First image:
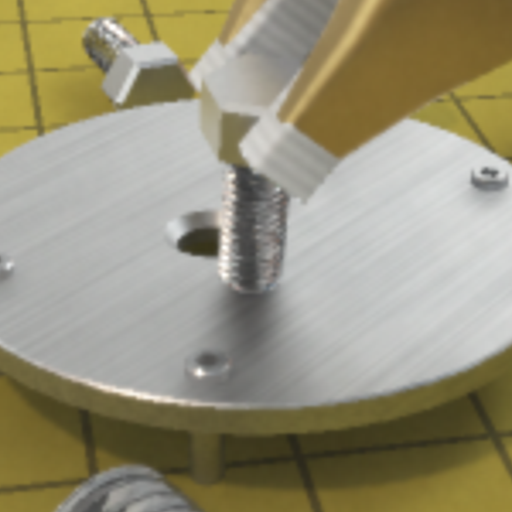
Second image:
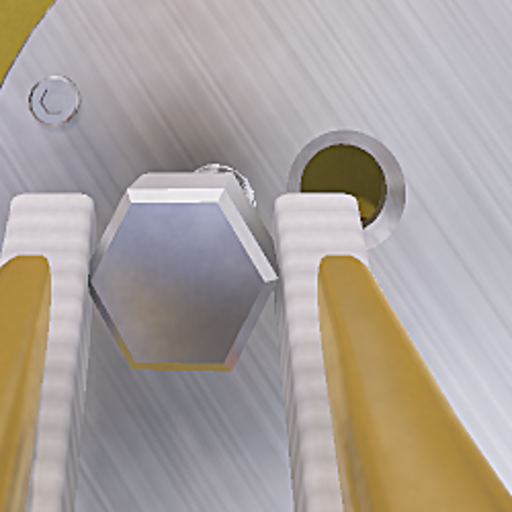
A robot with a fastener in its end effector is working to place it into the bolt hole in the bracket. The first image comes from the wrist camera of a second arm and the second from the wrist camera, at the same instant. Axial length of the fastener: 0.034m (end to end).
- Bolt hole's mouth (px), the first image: (212, 233)
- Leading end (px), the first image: (250, 273)
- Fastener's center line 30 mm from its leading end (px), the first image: (263, 104)
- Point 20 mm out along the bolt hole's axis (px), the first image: (212, 119)
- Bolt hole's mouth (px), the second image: (346, 191)
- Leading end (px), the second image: (217, 203)
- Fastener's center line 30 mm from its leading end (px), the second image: (182, 269)
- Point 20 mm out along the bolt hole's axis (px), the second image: (380, 226)
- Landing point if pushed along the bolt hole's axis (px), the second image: (216, 200)
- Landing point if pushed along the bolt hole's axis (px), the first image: (250, 283)
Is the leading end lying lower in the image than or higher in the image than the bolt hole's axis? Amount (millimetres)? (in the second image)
Lower, 1.2 mm
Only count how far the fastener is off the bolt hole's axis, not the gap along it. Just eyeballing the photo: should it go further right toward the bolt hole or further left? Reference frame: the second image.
It should go further right.
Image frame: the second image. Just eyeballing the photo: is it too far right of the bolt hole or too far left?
It's too far left.
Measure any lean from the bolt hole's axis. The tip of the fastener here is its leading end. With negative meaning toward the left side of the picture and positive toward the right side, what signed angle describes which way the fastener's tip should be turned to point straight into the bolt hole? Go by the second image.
-8°
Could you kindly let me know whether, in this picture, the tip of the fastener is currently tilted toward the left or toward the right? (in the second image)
The tip is tilted toward the right.
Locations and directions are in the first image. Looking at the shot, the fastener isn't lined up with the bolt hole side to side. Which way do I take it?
Left
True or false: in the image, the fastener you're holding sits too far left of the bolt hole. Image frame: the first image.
False
